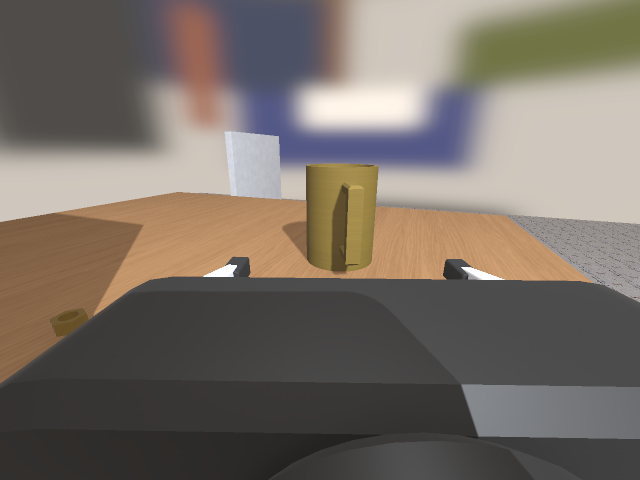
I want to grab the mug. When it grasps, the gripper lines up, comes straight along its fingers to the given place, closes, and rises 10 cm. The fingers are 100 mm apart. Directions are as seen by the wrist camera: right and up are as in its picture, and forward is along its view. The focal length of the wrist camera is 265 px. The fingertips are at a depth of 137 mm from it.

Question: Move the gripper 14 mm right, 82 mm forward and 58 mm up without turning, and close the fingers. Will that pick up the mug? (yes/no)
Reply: yes

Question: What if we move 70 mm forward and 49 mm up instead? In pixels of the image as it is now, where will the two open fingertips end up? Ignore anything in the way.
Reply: (273, 194) and (401, 195)

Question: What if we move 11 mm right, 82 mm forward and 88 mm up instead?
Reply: (289, 150) and (410, 150)
